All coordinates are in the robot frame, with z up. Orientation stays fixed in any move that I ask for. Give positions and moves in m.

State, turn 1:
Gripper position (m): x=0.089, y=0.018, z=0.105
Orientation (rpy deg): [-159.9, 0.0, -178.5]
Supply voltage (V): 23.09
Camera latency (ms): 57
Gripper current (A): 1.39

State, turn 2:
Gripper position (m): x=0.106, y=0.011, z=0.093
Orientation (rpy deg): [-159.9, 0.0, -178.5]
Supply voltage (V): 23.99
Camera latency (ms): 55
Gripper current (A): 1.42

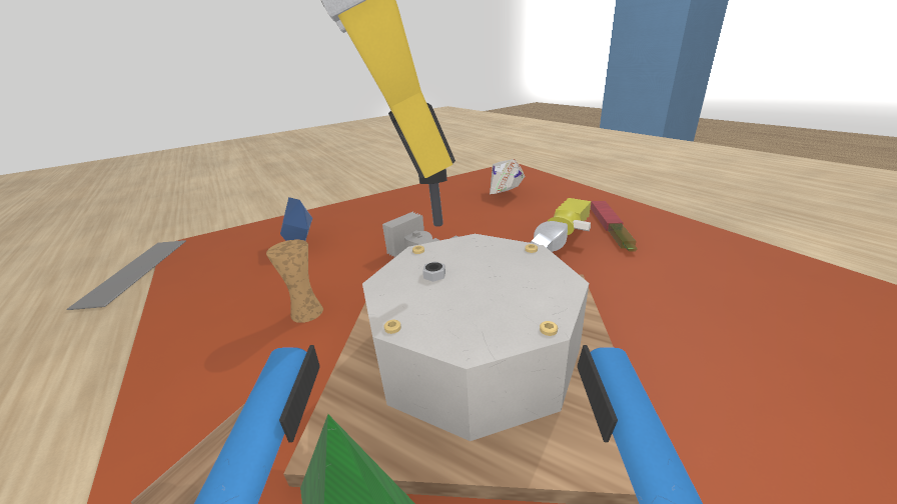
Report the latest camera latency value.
55 ms
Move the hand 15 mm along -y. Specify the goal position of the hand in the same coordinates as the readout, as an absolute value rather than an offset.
x=0.106, y=-0.004, z=0.093
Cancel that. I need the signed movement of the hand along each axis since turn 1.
x=0.017, y=-0.007, z=-0.012
